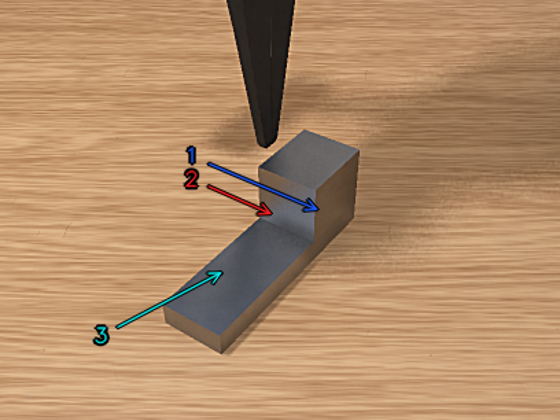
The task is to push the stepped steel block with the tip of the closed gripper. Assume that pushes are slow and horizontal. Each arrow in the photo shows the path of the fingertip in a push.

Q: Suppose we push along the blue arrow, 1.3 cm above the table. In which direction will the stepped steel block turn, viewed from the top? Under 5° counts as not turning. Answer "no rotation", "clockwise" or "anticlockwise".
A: clockwise
